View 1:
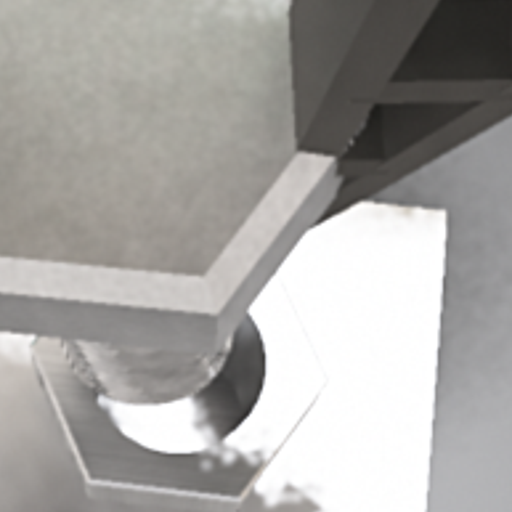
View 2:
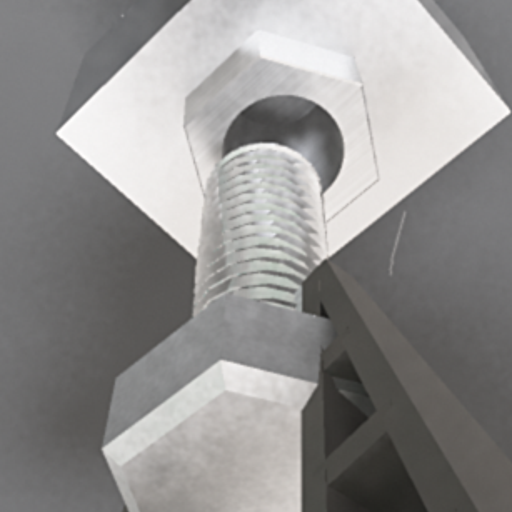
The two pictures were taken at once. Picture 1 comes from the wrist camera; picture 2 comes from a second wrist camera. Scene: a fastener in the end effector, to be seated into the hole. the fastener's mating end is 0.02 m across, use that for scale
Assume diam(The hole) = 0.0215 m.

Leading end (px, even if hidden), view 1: [147, 325]
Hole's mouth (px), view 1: [178, 362]
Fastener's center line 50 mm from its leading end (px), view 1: [126, 175]
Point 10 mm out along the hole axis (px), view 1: [181, 343]
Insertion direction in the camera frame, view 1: [0.02, 0.25, 0.97]
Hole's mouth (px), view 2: [283, 153]
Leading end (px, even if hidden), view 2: [264, 194]
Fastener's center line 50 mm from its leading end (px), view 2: [261, 385]
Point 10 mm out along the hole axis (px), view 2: [286, 178]
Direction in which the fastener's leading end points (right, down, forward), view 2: [0.02, -0.59, 0.81]
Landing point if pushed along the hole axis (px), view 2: [262, 164]
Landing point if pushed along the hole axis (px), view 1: [146, 349]
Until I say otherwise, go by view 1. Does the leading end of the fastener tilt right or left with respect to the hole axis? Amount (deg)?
Right, 3°
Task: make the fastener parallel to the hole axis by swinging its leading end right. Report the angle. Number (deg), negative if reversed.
-3
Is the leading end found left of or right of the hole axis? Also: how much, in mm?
Left, 4 mm
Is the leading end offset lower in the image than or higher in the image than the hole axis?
Higher
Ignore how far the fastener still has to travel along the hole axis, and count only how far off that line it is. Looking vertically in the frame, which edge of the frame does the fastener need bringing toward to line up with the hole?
The bottom edge
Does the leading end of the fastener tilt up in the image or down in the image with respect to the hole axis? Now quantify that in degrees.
0°
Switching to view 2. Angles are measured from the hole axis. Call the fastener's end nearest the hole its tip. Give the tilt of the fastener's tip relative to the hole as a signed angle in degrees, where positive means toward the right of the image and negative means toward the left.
+2°
